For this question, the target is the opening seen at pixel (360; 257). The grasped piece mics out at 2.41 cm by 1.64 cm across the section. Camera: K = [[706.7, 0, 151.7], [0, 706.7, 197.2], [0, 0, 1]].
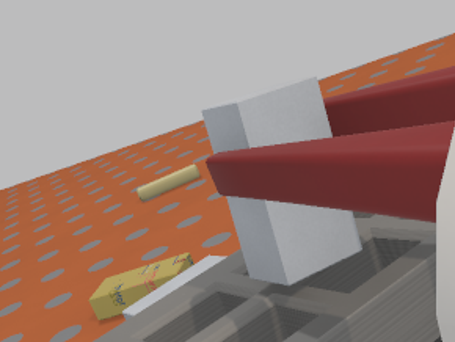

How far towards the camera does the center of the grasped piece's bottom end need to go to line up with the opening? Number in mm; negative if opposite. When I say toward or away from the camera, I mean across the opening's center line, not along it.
3.1
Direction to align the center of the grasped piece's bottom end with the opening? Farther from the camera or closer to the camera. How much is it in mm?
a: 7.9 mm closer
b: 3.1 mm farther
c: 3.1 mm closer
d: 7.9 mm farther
c
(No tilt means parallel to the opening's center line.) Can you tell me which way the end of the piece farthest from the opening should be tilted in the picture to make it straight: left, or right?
Left
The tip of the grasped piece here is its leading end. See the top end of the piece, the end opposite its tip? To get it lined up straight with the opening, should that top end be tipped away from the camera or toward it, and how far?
Toward the camera, 4 degrees.
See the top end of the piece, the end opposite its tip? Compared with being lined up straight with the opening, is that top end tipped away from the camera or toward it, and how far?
Away from the camera, 4 degrees.
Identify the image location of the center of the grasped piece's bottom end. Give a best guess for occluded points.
[305, 265]
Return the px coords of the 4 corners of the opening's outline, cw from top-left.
[298, 279], [370, 231], [424, 234], [349, 288]
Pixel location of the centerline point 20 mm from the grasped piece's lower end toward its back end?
[285, 191]
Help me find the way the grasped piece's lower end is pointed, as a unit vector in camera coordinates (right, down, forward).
[0.29, 0.95, 0.14]
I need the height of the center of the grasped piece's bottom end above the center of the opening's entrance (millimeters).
1.7
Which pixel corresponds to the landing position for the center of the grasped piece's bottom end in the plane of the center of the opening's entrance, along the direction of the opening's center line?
[308, 271]
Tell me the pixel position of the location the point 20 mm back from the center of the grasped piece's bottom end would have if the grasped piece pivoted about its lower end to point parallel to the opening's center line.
[276, 195]
